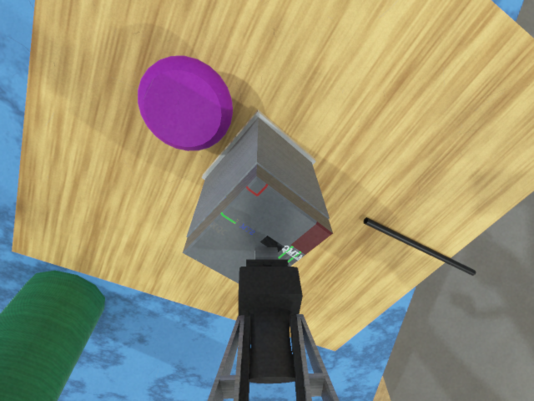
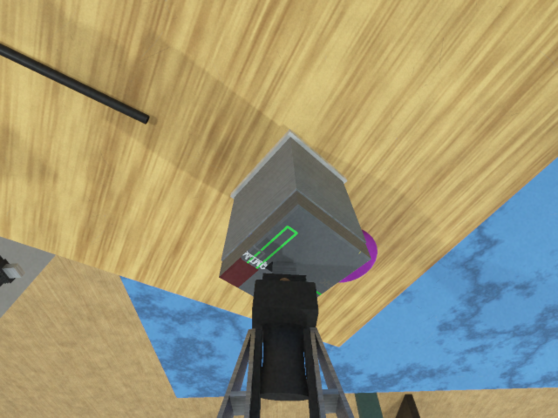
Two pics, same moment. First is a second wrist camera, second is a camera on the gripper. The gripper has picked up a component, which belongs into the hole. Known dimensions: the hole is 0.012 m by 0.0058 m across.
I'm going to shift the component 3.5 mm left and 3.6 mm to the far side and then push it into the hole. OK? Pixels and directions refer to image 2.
Not yet. Roll the component 38 degrees clockwise, as seen from its back end. Then make that move, and slide it straight in.
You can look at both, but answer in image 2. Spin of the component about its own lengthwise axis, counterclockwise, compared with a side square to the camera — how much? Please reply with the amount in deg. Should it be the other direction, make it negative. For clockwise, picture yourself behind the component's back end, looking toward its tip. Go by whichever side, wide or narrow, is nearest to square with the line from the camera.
-3
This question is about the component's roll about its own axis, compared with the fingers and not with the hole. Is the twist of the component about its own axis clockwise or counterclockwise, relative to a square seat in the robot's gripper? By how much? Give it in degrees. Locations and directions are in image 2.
4 degrees clockwise
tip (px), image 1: (265, 250)
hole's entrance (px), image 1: (272, 244)
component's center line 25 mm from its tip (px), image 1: (268, 291)
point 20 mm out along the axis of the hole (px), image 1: (273, 274)
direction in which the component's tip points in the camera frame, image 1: [-0.04, -0.58, 0.82]
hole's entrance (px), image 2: (277, 270)
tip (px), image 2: (284, 266)
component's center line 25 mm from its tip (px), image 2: (283, 306)
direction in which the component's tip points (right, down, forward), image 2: [0.02, -0.54, 0.84]
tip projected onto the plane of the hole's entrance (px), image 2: (284, 264)
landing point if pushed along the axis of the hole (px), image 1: (265, 249)
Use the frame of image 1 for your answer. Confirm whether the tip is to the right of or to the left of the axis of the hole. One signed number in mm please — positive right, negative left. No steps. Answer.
-3.5
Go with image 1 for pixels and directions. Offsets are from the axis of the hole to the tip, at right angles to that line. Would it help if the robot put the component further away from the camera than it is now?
No
